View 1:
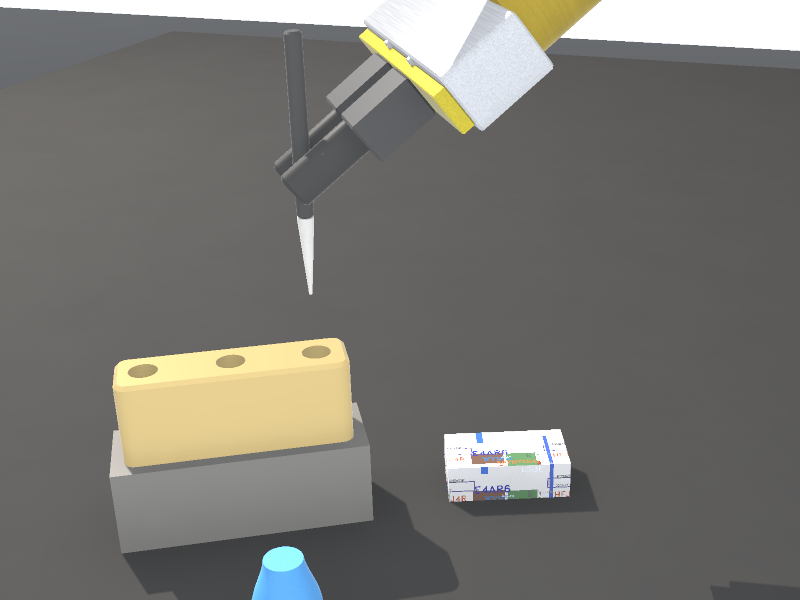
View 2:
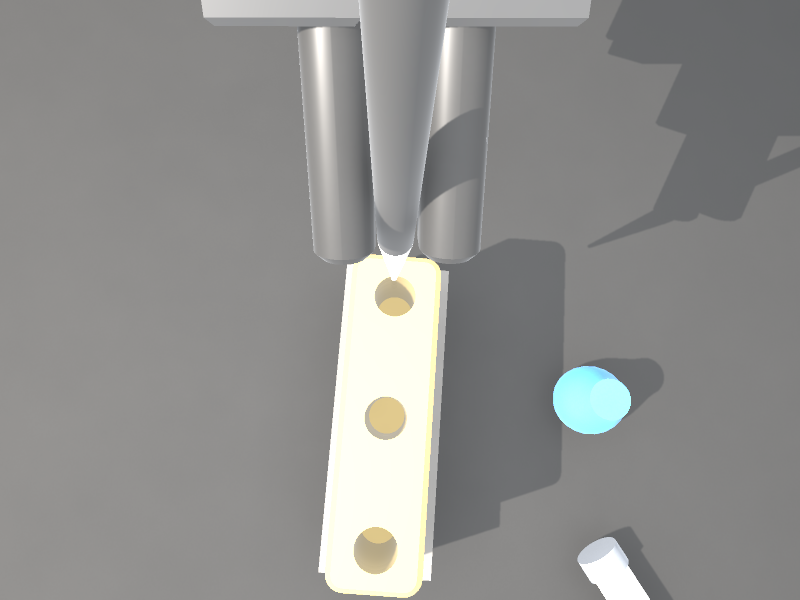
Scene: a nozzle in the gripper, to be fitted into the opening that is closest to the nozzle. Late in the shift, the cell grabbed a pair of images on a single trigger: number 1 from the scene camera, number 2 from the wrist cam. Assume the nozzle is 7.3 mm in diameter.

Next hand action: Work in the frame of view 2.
It's lined up and straight, so guide it straight in.
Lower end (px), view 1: (310, 293)
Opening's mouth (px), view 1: (316, 352)
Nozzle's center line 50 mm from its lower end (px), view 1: (303, 183)
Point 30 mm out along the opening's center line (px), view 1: (312, 290)
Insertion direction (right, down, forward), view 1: [0.03, 0.91, 0.41]
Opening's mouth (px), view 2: (395, 296)
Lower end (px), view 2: (394, 278)
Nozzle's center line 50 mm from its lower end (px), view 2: (396, 215)
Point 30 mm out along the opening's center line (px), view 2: (395, 274)
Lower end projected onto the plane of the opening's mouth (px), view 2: (393, 298)
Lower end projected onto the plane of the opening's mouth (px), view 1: (314, 351)
